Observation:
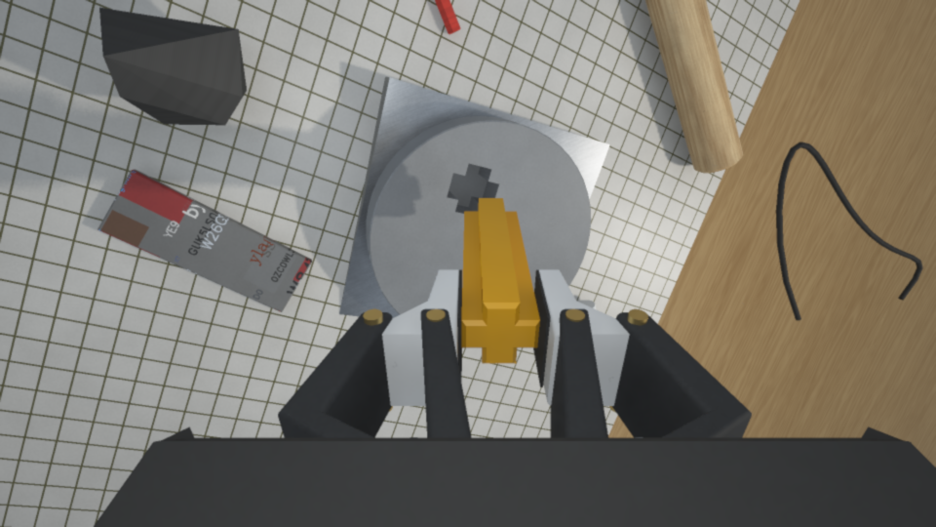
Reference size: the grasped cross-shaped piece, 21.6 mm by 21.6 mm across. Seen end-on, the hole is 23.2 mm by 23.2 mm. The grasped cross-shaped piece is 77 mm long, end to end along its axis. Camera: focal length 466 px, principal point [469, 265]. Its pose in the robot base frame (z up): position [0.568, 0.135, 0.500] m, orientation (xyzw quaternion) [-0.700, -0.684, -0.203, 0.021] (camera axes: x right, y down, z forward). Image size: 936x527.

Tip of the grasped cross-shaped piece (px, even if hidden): [490, 221]
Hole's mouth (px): [473, 190]
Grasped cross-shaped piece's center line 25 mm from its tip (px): [492, 249]
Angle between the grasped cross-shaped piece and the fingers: 0 degrees
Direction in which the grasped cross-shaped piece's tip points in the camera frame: [0.00, -0.50, 0.86]
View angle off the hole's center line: 22 degrees
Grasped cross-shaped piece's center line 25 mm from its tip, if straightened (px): [511, 241]
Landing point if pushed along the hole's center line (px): [472, 203]
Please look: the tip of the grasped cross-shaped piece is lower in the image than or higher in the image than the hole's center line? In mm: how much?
6.3 mm lower
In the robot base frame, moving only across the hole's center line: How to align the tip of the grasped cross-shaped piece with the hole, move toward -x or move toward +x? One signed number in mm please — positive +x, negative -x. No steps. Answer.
-6.3
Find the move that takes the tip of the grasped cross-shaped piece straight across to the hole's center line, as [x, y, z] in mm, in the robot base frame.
[-6.3, 0.0, 0.9]
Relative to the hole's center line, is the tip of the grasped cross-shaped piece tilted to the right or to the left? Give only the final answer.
Right
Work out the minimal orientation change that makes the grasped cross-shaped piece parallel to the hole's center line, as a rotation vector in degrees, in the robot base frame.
[-15, -8, 2]
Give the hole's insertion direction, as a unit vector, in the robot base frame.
[-0.14, 0.03, -0.99]
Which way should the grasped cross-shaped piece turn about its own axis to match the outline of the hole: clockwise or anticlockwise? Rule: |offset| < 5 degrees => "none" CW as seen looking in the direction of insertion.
Clockwise
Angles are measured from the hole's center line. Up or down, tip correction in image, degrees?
Down 7°
